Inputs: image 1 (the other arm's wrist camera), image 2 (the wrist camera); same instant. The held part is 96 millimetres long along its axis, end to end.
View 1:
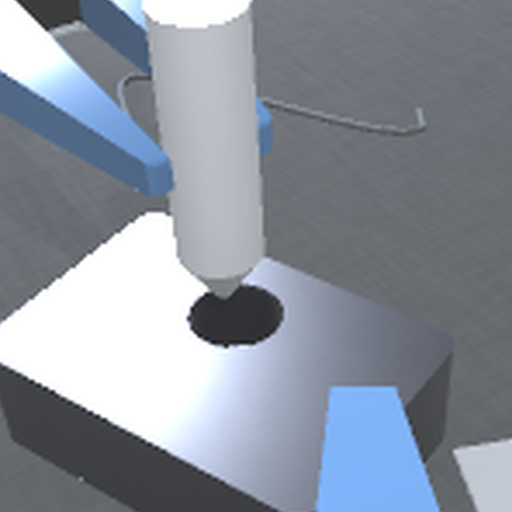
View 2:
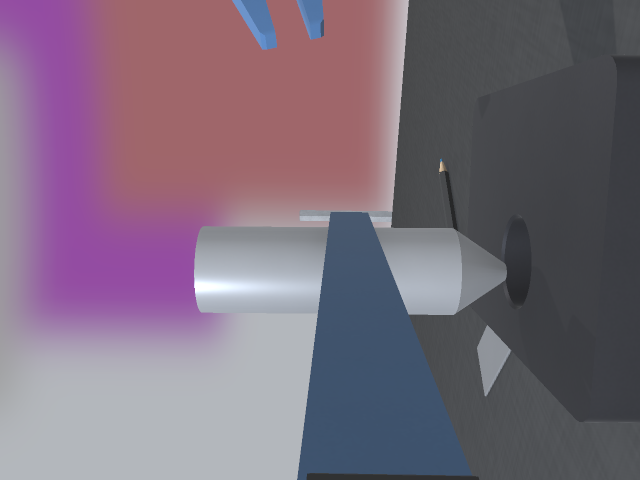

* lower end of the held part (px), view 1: (224, 292)
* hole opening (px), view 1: (235, 315)
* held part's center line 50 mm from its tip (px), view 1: (211, 156)
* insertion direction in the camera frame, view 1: [0.02, 0.70, 0.72]
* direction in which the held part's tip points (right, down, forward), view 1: [0.01, 0.70, 0.71]
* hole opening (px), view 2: (515, 261)
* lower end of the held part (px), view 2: (504, 271)
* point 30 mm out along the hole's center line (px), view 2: (423, 260)
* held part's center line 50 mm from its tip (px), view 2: (346, 270)
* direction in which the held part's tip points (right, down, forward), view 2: [1.00, 0.01, -0.01]
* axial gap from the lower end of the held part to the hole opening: 5 mm
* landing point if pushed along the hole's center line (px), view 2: (520, 272)
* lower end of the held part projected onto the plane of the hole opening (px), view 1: (225, 304)
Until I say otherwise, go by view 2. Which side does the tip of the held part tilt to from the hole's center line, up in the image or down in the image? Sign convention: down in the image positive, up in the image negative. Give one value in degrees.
0
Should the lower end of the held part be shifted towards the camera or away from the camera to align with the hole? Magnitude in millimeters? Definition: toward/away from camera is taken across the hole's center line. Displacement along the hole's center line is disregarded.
away, 5 mm
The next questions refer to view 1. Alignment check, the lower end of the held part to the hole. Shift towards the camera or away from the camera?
towards
